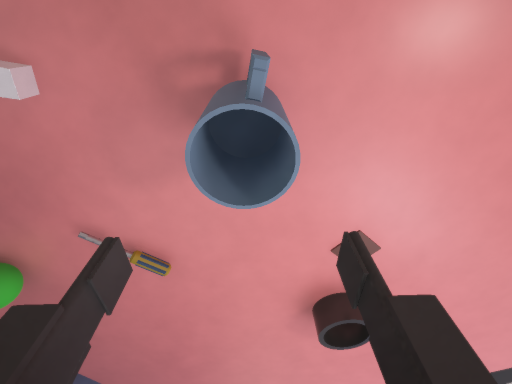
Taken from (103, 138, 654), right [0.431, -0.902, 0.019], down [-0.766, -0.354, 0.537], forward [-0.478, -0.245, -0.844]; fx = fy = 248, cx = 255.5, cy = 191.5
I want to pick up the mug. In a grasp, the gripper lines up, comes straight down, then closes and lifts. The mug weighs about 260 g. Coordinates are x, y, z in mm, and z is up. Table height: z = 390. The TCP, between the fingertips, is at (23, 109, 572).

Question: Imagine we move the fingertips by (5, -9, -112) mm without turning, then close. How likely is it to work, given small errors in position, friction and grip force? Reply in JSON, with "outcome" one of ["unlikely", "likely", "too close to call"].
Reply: {"outcome": "too close to call"}
